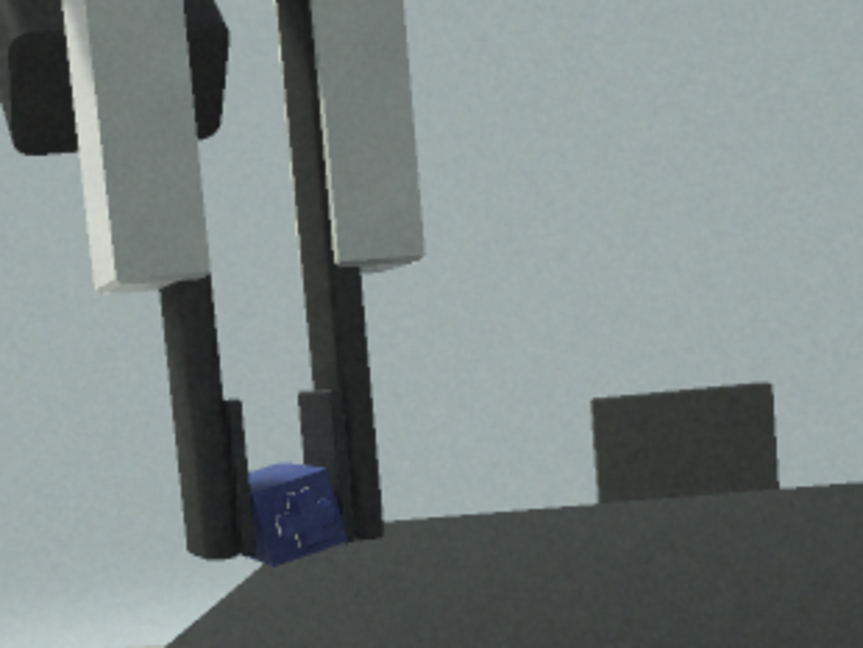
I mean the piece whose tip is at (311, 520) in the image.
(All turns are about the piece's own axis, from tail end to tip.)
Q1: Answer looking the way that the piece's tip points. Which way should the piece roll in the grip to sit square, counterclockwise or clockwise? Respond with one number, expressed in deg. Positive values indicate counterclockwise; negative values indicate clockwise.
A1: 10.8
